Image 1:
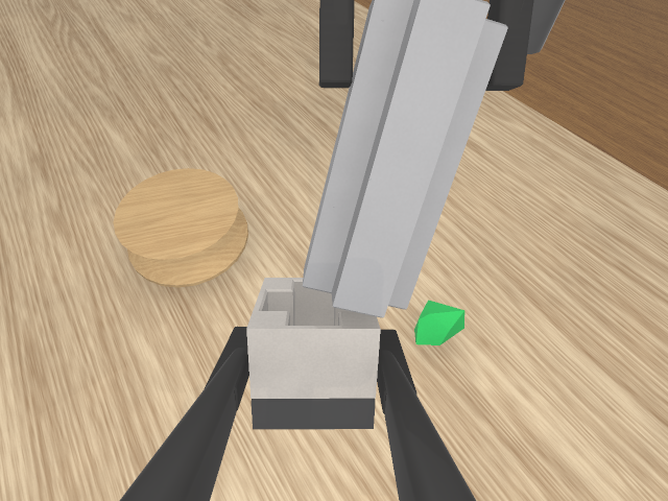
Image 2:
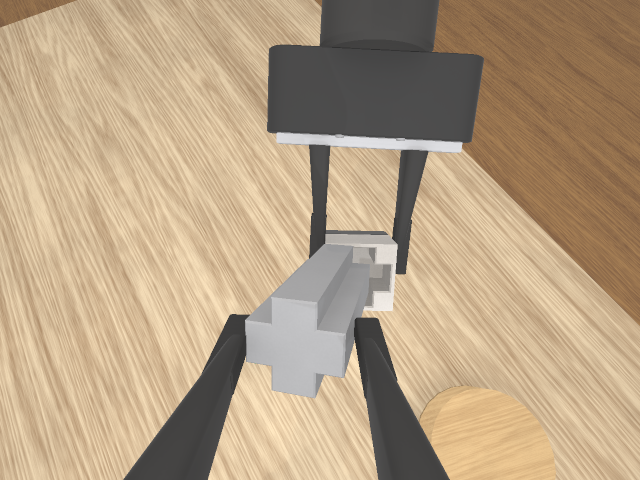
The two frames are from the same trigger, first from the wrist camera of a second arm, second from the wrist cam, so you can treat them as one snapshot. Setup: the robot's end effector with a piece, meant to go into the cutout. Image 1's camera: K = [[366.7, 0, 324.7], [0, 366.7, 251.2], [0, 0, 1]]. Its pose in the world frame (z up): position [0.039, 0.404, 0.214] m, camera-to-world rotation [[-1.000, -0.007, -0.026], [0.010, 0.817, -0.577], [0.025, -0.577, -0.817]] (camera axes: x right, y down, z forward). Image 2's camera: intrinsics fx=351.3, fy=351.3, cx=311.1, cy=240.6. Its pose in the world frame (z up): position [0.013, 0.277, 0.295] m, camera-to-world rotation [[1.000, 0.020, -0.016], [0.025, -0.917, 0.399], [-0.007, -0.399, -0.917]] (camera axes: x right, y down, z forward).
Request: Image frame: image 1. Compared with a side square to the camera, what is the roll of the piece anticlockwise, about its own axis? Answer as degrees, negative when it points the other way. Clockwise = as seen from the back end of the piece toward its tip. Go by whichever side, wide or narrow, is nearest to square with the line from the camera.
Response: 12

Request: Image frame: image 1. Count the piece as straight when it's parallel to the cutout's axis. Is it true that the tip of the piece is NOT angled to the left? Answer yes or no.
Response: no

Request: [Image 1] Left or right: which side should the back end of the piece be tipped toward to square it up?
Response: Left

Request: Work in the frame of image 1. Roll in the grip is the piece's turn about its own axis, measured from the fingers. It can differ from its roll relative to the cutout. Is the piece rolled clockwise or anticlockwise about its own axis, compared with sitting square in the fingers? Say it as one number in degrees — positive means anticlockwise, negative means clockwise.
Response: 0

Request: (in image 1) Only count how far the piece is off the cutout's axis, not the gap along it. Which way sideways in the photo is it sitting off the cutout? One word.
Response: right

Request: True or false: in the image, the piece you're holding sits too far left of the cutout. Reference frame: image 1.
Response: False

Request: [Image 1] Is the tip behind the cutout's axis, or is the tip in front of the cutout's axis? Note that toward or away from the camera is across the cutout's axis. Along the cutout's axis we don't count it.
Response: in front

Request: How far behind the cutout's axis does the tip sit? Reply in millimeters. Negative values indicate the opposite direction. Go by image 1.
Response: -2.7

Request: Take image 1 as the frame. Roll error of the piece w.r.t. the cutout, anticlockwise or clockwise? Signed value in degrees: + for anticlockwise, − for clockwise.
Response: 0

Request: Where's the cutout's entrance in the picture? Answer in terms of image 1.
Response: (314, 299)

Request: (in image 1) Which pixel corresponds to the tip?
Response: (352, 289)

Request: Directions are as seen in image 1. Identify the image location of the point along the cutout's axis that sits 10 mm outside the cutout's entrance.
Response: (314, 273)

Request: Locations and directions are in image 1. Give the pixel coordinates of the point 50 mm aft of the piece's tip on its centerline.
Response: (395, 146)

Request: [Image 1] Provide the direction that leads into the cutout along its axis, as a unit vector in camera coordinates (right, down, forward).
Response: [-0.01, 0.95, 0.31]

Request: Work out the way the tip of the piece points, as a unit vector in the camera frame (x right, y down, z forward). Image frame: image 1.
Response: [-0.24, 0.92, 0.31]

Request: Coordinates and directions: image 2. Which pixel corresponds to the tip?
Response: (337, 274)

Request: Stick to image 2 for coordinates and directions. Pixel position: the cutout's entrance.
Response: (359, 277)

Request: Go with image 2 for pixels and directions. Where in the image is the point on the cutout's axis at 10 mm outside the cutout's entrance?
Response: (361, 283)

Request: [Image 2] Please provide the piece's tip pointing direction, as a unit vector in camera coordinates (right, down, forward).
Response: [0.25, -0.21, 0.95]

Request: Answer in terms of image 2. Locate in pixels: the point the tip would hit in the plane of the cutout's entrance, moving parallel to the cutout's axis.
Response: (337, 271)

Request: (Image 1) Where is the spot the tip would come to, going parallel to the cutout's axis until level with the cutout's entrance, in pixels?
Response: (351, 303)
